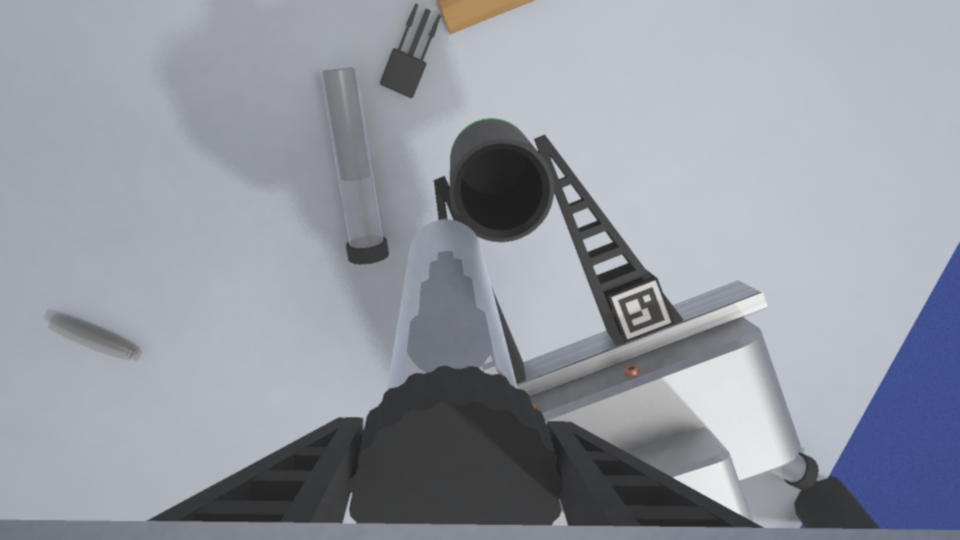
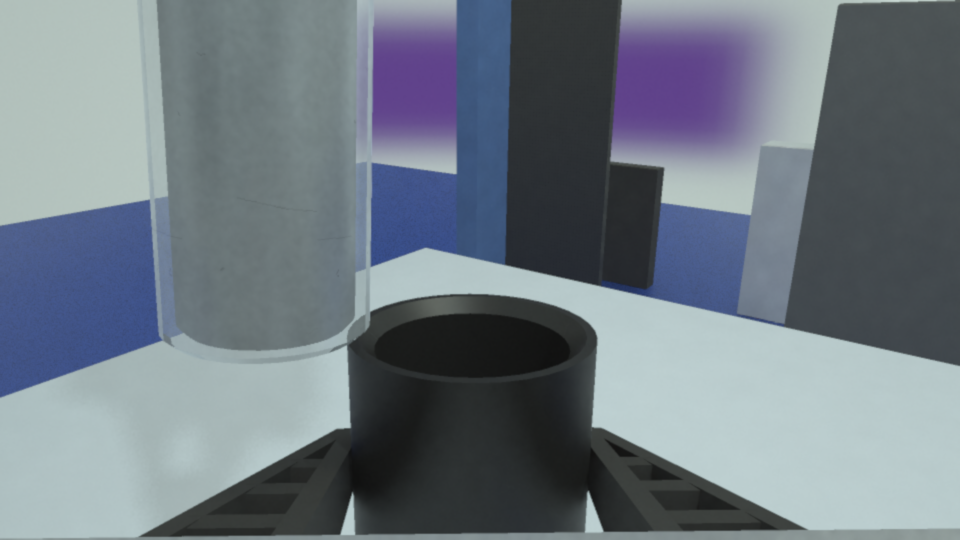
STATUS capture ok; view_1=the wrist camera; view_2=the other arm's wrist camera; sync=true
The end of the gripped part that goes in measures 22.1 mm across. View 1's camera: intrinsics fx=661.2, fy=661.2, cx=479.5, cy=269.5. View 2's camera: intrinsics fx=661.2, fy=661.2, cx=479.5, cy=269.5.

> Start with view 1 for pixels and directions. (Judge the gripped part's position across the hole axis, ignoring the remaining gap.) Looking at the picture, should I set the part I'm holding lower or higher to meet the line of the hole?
higher
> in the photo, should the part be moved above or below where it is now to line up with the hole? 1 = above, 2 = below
1
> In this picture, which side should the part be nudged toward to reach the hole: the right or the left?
It should be nudged toward the right.
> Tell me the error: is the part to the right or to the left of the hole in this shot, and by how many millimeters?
To the left, 17.3 millimeters
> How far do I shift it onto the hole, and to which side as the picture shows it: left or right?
17.3 mm to the right
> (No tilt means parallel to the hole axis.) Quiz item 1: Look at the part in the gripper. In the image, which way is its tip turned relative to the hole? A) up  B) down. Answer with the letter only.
B
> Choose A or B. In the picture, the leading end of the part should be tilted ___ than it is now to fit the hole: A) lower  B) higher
B
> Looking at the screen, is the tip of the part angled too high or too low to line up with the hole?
Too low
